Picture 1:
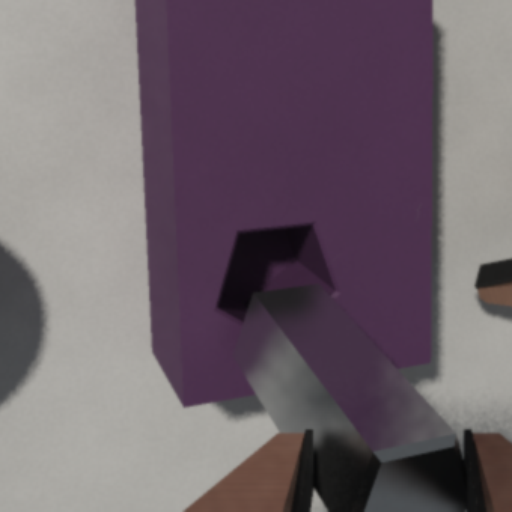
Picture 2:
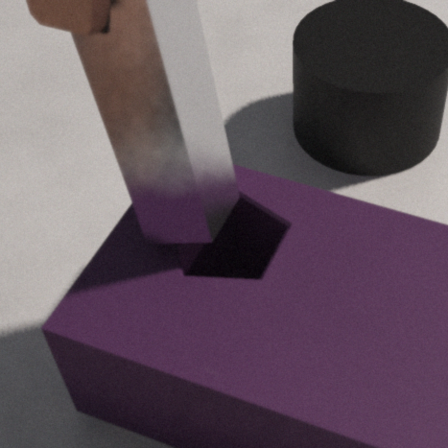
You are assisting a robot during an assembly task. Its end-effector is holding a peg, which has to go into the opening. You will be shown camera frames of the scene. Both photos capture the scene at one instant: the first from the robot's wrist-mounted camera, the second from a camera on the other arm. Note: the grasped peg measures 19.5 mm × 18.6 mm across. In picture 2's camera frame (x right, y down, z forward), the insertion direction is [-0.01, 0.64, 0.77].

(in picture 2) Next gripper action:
Tilt the peg's rear end 6 degrees right and 3 degrees to the near side, pivoting on its tip. Shift the peg 6.9 mm right and 4.3 mm to the near side. Then slide it straight in.
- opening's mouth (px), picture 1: (278, 281)
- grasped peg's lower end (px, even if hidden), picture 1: (283, 328)
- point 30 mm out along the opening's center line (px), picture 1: (340, 335)
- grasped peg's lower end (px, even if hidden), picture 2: (187, 214)
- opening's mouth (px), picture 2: (227, 235)
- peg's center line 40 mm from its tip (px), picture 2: (133, 29)
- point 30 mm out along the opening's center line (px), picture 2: (215, 112)
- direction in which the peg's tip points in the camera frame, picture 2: [0.10, 0.66, 0.74]
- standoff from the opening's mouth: 2.6 mm
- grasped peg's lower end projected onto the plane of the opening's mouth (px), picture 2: (189, 223)
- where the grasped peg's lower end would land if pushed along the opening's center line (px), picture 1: (279, 323)
